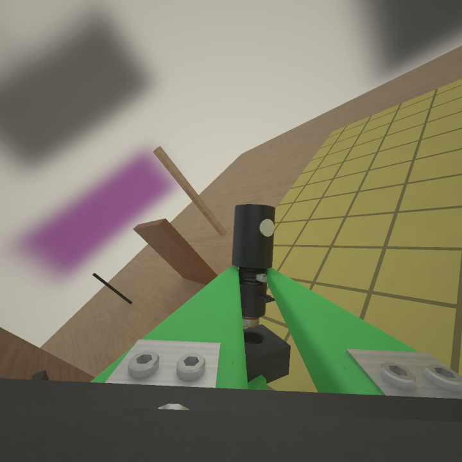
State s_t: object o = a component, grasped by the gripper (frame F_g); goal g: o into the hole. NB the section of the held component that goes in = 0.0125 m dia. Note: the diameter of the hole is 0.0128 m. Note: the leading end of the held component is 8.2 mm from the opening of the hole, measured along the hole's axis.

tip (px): [248, 323]
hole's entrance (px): [252, 337]
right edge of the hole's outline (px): [263, 338]
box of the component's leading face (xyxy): [238, 319, 258, 327]
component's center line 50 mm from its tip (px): [253, 237]
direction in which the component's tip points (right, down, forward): [-0.06, 1.00, -0.01]
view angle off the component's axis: 69°
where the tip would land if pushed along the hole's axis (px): [247, 336]
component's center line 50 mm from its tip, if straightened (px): [253, 237]

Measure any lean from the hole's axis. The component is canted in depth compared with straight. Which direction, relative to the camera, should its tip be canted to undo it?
Away from the camera

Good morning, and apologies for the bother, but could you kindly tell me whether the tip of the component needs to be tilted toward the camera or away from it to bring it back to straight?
Away
